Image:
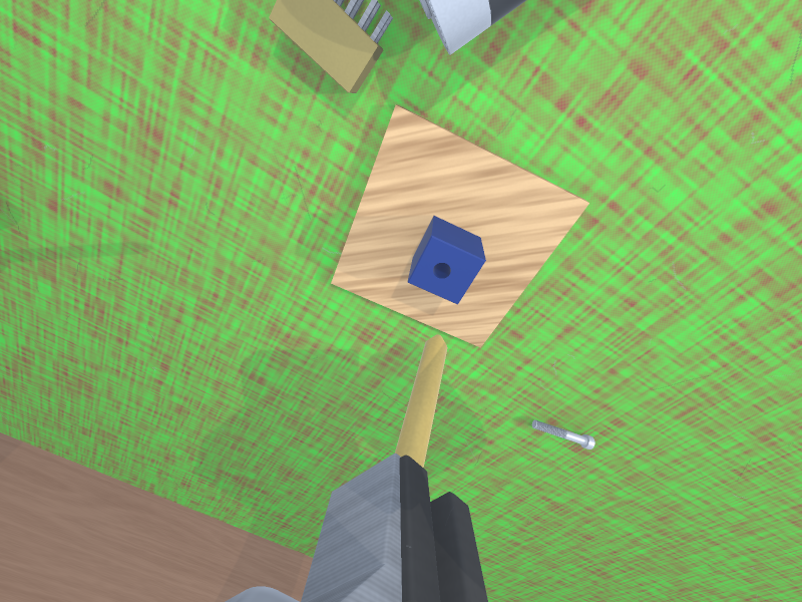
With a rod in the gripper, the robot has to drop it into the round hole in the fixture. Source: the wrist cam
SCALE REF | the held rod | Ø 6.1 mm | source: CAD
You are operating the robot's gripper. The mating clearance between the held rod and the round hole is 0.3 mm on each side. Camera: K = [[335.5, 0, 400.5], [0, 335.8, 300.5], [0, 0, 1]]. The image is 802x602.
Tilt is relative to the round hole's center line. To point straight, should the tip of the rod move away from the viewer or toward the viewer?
away

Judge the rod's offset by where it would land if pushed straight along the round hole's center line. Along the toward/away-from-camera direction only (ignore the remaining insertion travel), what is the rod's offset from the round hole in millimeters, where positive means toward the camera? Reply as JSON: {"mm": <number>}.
{"mm": -1}

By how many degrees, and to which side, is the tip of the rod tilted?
8° to the right
